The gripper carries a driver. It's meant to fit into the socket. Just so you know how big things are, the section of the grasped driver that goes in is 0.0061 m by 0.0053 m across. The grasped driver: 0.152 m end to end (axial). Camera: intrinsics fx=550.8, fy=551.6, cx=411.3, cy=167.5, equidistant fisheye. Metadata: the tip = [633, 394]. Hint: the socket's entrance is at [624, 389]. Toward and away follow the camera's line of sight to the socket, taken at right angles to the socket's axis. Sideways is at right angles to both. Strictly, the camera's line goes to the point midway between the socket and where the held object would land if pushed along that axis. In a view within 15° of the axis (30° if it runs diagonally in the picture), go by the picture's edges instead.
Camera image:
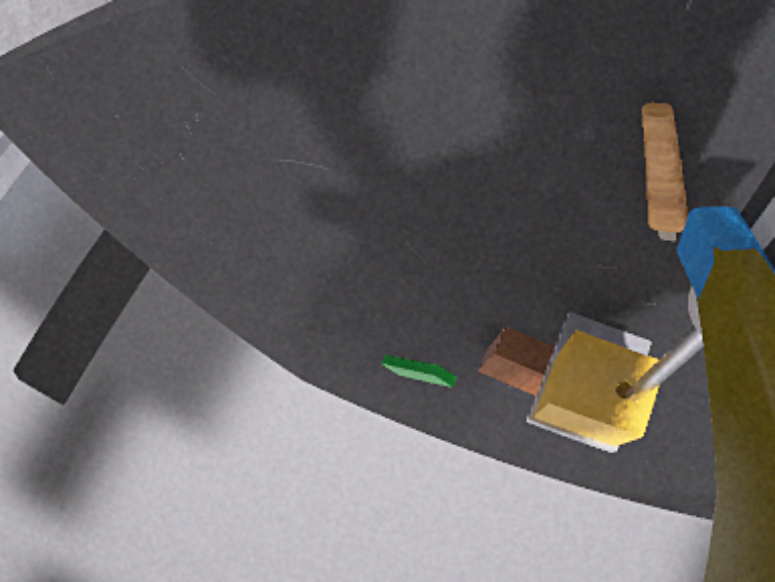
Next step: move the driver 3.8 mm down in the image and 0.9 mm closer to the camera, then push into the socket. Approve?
No. That move goes the wrong way. Tilt the driver's tail end 3° down in the image and 2° farther from the camera, pivoting on its tip. Turn it 23° clockwise, as seen from its tail end. Move the driver 3.8 mm up in the image and 0.9 mm closer to the camera. Then slide it straight in.
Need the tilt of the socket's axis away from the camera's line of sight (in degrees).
21°
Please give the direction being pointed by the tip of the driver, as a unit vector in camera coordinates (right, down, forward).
[0.11, 0.59, 0.80]
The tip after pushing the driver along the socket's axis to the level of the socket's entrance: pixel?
[631, 396]
